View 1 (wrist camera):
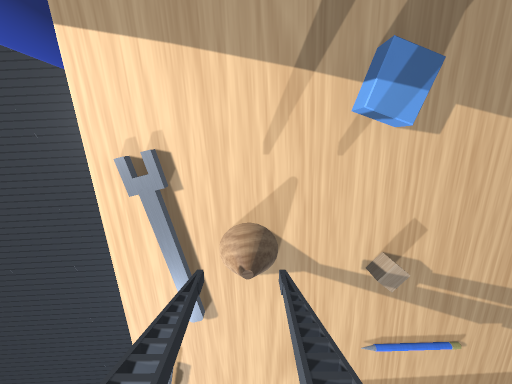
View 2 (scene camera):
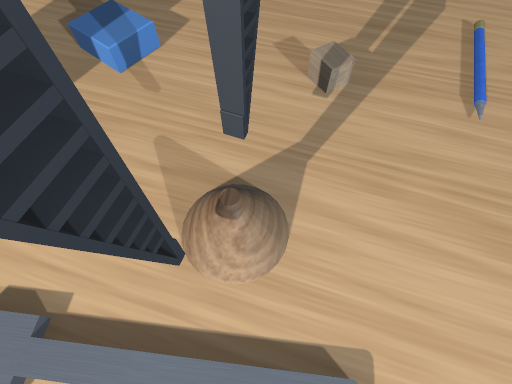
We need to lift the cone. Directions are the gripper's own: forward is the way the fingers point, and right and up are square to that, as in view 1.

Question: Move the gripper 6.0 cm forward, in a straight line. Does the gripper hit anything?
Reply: Yes.
